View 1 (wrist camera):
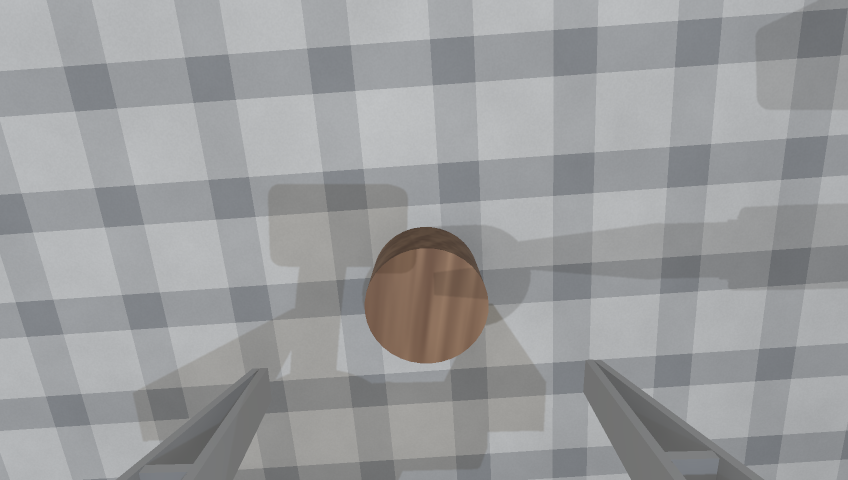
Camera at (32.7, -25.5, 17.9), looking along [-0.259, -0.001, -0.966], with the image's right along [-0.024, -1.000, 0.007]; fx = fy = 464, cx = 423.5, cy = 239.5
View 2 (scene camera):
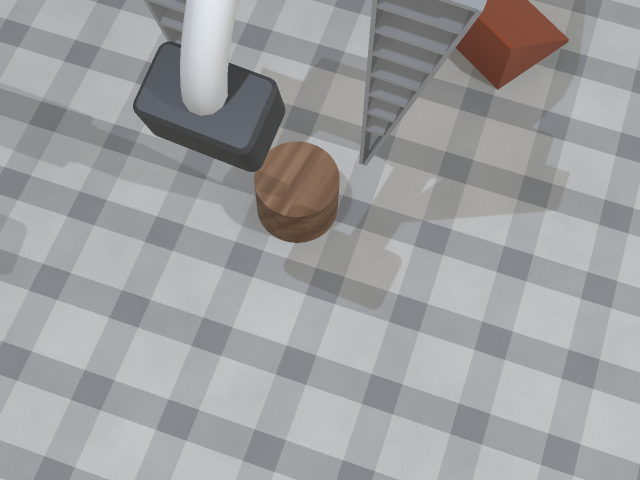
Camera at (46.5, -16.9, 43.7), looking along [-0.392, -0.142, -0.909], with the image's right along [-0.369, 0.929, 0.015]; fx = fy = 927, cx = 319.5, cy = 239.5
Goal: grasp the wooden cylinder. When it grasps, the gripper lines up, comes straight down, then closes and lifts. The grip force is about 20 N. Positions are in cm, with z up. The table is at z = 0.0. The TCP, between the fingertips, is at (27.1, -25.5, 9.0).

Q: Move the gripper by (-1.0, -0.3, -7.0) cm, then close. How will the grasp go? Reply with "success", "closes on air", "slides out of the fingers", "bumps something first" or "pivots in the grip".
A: success

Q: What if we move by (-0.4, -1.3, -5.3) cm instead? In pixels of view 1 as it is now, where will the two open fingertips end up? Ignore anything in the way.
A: (361, 302) and (568, 296)

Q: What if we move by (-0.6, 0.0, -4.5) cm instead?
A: (317, 320) and (533, 315)

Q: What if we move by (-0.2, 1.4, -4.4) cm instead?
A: (269, 310) and (490, 305)

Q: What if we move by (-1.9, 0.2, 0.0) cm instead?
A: (268, 457) and (568, 449)
